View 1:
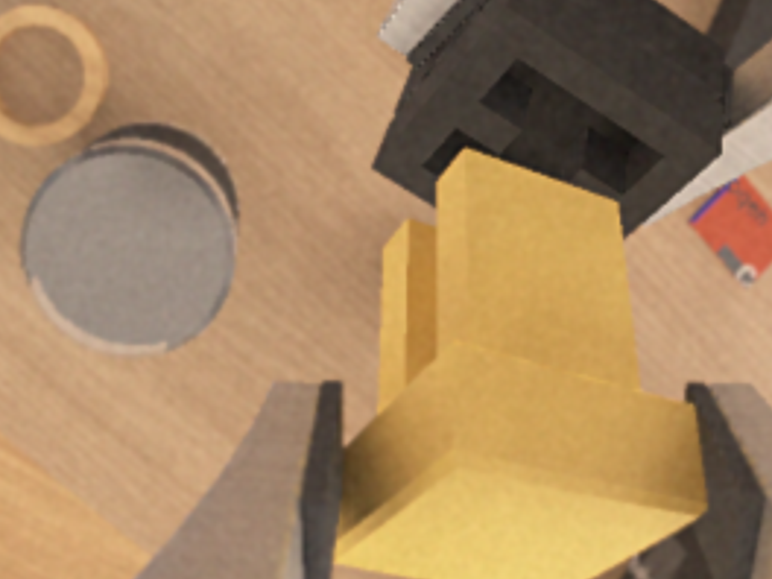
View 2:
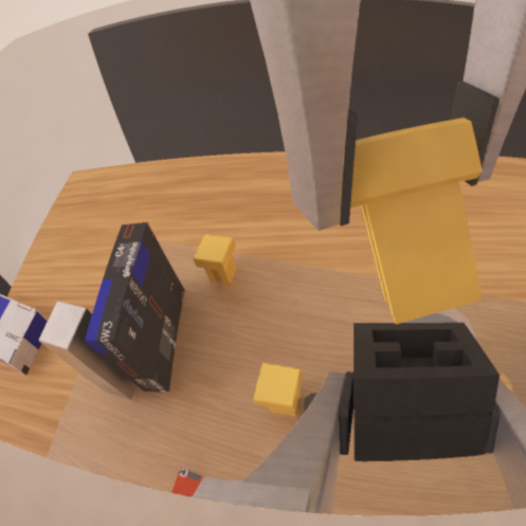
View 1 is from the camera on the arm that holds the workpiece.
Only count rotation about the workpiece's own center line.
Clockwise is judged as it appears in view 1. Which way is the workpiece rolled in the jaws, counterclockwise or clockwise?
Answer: Clockwise
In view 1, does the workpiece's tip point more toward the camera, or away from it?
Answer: Away
